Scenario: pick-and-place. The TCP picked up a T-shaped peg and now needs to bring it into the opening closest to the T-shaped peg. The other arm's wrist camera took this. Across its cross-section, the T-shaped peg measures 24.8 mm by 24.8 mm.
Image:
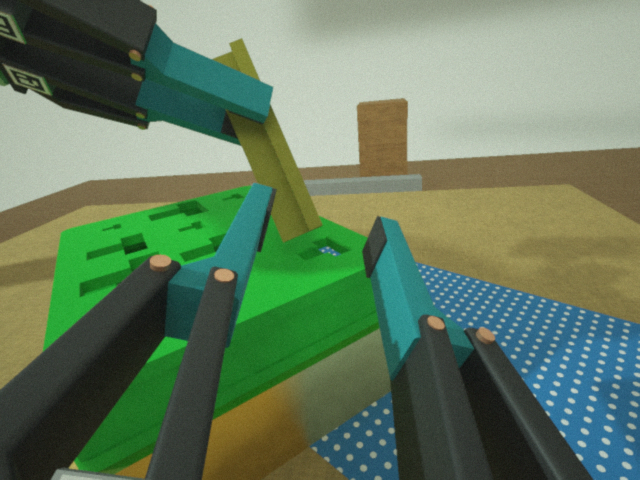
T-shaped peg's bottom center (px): (302, 234)
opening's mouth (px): (319, 249)
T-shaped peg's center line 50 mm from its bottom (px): (269, 157)
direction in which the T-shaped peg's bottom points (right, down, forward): [0.40, 0.92, 0.01]
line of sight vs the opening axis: 64.3°
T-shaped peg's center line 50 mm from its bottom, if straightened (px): (291, 149)
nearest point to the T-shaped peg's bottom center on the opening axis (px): (317, 227)
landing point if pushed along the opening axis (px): (305, 256)
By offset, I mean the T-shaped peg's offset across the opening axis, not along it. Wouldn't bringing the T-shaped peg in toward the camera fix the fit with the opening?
No
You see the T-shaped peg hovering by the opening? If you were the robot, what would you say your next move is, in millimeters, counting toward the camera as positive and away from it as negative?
-8.6 mm
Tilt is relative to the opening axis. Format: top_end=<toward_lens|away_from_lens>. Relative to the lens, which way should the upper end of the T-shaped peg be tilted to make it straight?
top_end=toward_lens
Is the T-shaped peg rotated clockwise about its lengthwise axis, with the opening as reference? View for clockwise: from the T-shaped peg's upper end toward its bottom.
yes
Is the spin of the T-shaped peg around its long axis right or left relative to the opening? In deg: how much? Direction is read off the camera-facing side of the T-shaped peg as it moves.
left, 23.9°
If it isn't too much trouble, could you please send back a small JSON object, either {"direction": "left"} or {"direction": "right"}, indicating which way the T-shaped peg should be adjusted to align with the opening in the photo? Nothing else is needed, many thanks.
{"direction": "right"}
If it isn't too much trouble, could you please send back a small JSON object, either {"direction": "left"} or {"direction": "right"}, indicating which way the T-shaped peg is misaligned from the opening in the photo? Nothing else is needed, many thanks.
{"direction": "left"}
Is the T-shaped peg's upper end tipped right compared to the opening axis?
no
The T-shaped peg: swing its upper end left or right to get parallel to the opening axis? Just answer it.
right
